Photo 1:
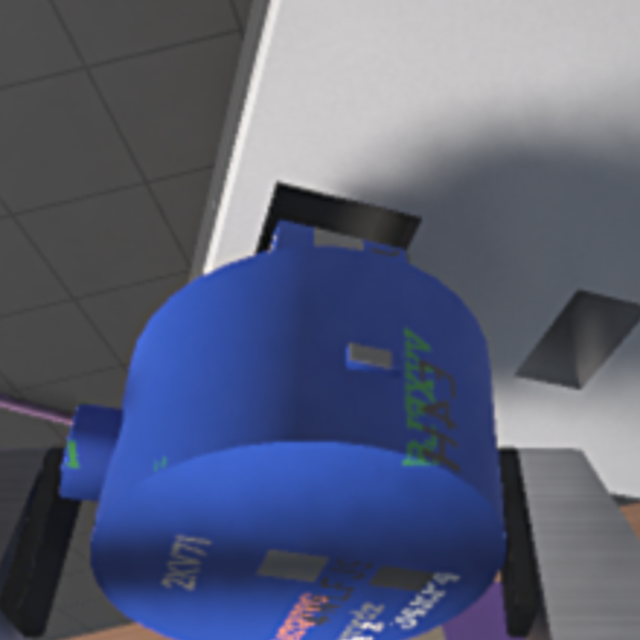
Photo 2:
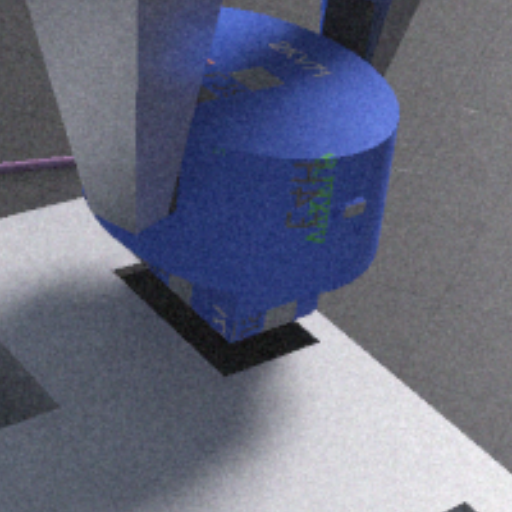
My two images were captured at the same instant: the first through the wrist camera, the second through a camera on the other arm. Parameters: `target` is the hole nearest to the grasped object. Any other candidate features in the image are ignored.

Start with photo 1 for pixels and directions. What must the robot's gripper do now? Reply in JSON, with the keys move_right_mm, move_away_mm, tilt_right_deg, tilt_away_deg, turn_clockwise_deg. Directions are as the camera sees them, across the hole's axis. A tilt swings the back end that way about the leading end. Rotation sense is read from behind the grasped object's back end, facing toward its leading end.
{"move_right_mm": 0.2, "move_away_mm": 0.0, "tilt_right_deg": 0, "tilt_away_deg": 0, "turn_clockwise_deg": 0}
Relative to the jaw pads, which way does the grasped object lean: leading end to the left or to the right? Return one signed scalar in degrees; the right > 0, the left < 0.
0
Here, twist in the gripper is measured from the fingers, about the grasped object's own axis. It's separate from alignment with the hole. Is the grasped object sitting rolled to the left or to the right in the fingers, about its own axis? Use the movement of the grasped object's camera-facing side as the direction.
right
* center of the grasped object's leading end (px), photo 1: [314, 307]
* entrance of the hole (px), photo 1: [317, 284]
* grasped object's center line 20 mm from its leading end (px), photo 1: [305, 436]
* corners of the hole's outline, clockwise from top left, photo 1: [282, 188], [412, 221], [345, 360], [235, 337]
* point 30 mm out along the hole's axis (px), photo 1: [303, 478]
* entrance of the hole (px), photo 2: [214, 305]
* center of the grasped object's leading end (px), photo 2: [218, 282]
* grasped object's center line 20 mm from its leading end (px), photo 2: [232, 173]
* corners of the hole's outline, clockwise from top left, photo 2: [119, 272], [204, 247], [312, 340], [225, 371]
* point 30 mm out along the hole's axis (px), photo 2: [236, 141]
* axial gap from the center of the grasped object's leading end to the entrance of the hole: 4.5 mm
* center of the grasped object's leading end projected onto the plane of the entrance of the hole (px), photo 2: [215, 305]
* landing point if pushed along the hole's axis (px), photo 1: [316, 283]
